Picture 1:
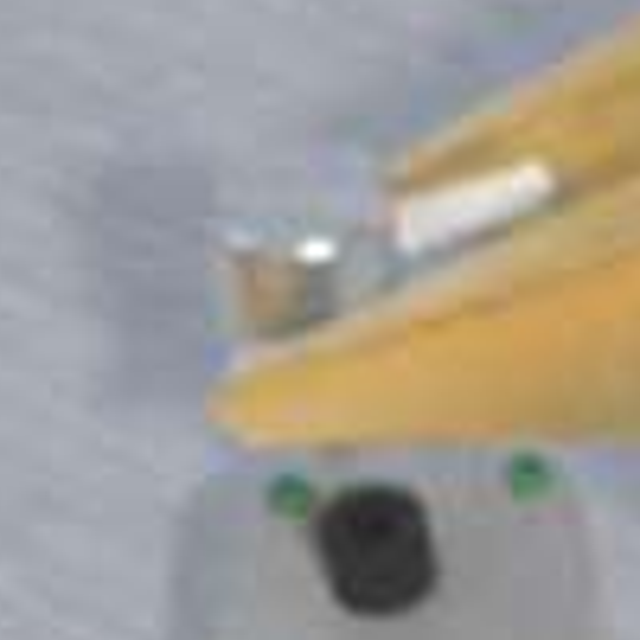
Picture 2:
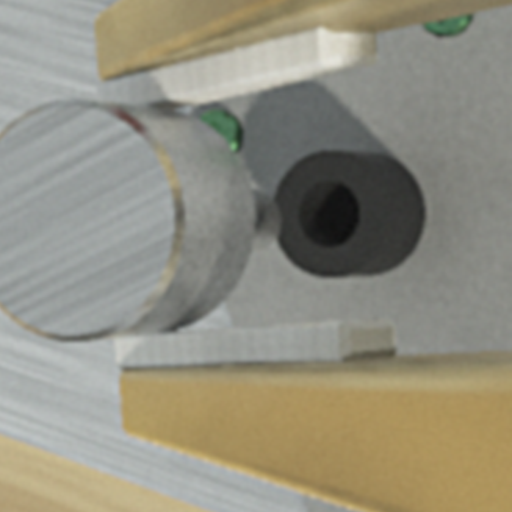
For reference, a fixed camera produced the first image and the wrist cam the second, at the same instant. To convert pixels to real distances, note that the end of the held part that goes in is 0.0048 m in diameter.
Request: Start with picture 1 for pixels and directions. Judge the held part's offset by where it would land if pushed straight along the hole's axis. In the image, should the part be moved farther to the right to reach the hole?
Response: Yes

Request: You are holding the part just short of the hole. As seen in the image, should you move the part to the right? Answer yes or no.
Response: Yes

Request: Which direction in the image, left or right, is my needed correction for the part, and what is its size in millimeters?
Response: Right, 2.2 mm

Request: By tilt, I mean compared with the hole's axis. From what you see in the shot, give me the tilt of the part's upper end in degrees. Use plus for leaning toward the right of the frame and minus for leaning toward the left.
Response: 5°

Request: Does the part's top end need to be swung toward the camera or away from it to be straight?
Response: The top end needs to be swung away from the camera.

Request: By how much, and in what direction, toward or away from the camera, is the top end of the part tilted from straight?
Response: 4° toward the camera

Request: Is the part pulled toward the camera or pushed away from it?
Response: pushed
